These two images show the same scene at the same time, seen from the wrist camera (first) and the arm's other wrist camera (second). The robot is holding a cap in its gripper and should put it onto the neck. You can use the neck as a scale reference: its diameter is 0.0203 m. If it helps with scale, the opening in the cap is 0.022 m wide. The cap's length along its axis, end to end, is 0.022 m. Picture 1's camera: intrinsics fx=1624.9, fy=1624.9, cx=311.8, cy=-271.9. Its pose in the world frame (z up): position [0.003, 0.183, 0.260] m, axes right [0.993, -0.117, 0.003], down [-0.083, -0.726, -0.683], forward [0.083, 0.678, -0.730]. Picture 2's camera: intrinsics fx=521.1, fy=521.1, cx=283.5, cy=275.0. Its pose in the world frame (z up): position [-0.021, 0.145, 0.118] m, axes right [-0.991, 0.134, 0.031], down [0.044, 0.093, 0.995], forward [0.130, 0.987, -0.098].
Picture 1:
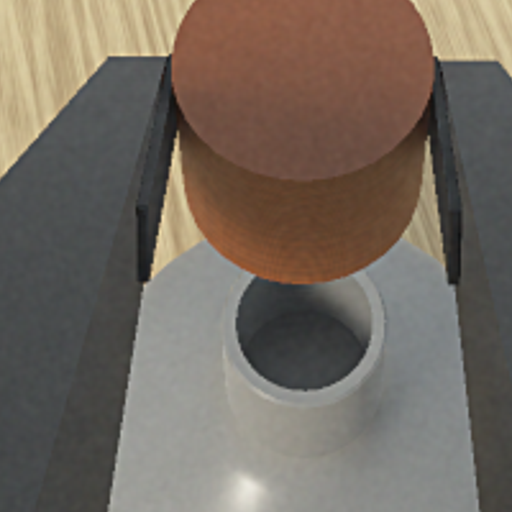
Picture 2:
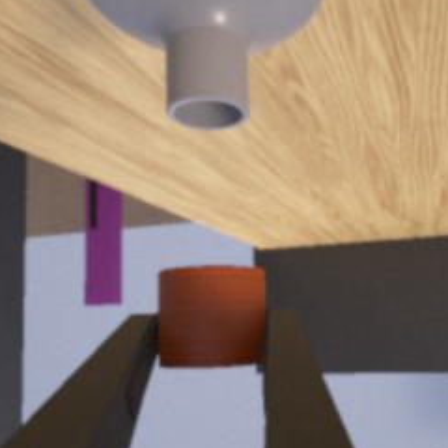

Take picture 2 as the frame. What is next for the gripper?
It's lined up and straight, so guide it straight on.
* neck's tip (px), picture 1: (304, 321)
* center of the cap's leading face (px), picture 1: (302, 170)
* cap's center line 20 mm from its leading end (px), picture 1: (302, 68)
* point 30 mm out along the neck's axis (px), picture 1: (304, 205)
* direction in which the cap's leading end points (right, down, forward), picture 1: [0.00, 0.68, 0.73]
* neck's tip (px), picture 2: (208, 115)
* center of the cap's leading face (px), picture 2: (211, 271)
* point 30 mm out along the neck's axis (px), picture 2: (210, 236)
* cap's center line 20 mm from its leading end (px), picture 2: (213, 357)
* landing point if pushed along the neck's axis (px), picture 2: (209, 114)
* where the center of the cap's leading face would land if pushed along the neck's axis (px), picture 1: (303, 323)
